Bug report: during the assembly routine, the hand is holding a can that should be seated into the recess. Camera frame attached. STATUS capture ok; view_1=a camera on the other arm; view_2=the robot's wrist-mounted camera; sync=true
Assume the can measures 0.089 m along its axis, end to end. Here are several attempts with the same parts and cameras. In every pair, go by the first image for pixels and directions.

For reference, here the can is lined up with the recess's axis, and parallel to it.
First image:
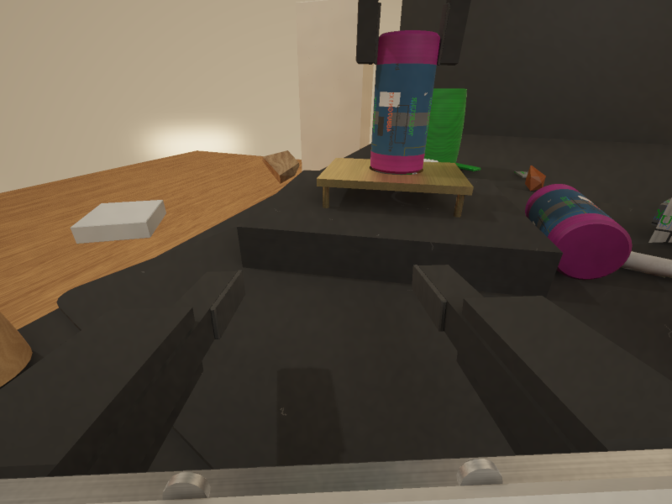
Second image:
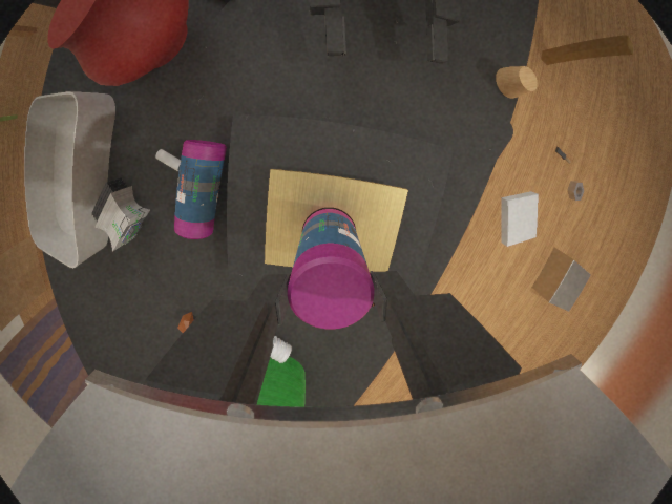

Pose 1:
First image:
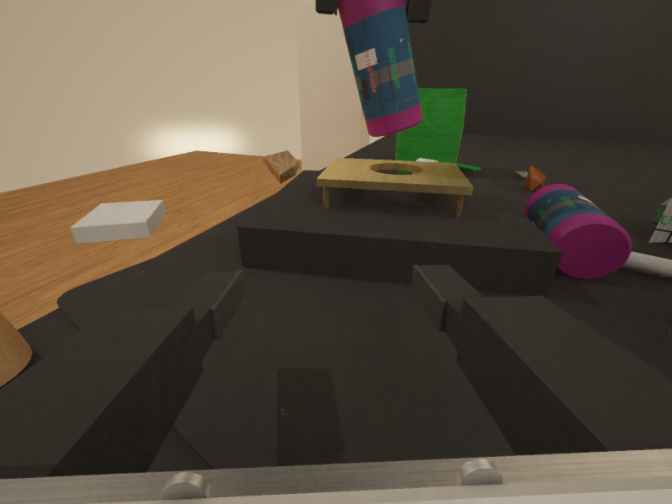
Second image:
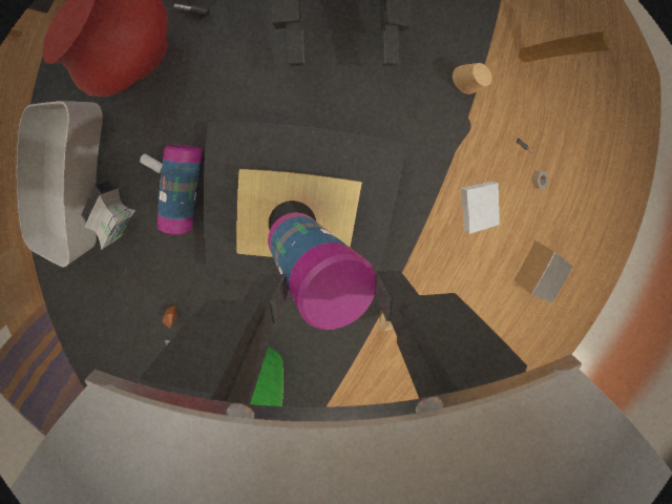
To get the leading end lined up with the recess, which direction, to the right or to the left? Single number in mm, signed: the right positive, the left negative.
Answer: 3.2

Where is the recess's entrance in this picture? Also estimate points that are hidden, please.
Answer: (395, 168)

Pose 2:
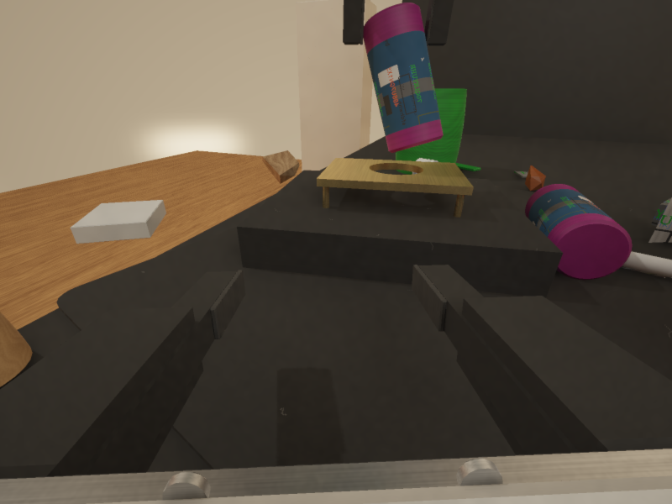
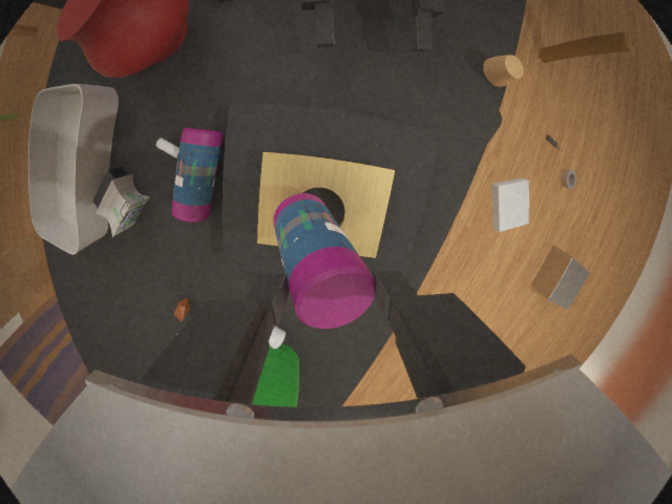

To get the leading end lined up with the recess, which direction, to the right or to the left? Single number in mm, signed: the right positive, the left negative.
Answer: -13.4

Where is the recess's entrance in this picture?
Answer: (395, 168)

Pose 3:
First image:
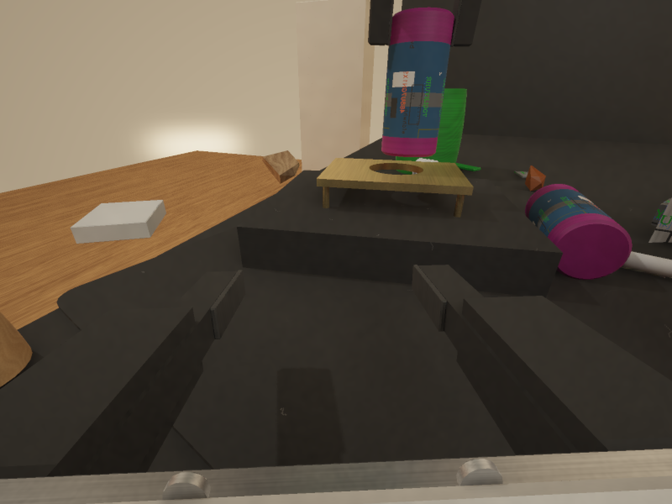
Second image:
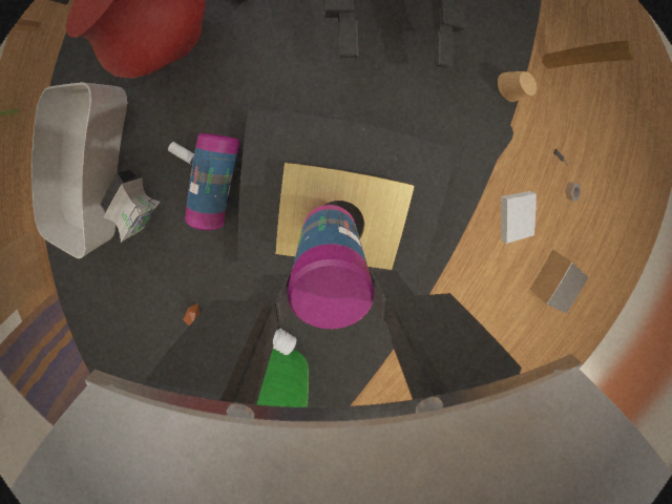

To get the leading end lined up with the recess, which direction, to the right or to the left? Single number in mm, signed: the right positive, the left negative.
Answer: -8.0

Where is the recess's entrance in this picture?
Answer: (395, 168)
